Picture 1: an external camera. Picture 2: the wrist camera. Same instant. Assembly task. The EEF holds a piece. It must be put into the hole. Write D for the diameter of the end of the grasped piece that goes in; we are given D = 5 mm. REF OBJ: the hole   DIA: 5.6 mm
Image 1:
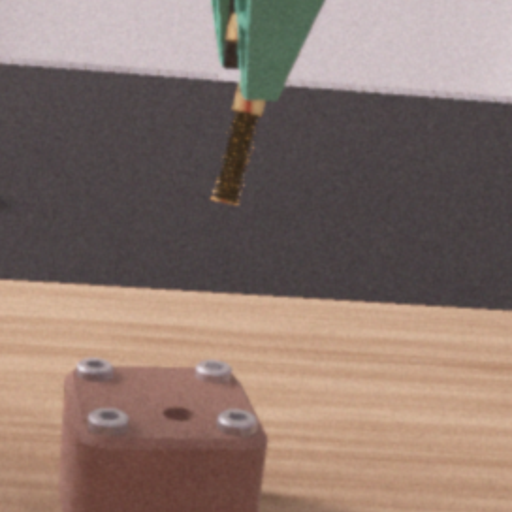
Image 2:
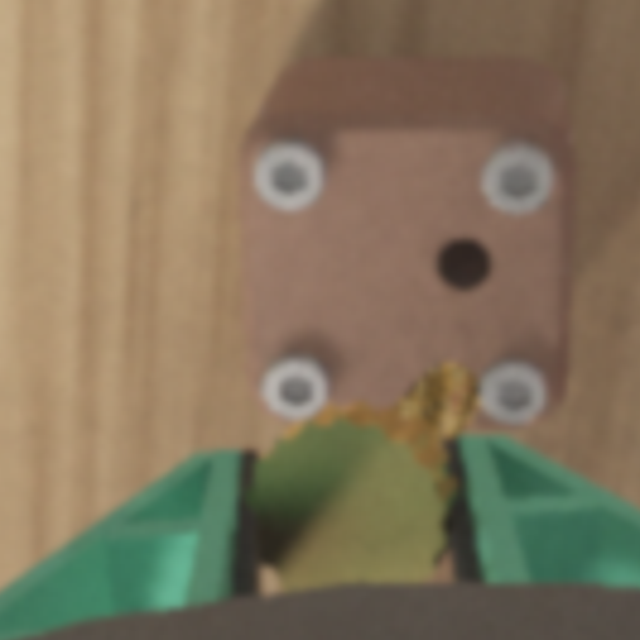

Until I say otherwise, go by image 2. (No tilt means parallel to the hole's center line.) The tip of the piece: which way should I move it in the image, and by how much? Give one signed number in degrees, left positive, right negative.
11°
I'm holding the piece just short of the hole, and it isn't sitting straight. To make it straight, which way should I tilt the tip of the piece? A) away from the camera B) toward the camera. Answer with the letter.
B
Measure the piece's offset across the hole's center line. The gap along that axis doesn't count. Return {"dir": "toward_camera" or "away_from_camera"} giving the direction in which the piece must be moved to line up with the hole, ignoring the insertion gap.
{"dir": "away_from_camera"}
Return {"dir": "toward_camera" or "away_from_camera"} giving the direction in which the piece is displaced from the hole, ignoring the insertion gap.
{"dir": "toward_camera"}
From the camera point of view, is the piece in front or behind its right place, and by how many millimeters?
In front, 4 mm
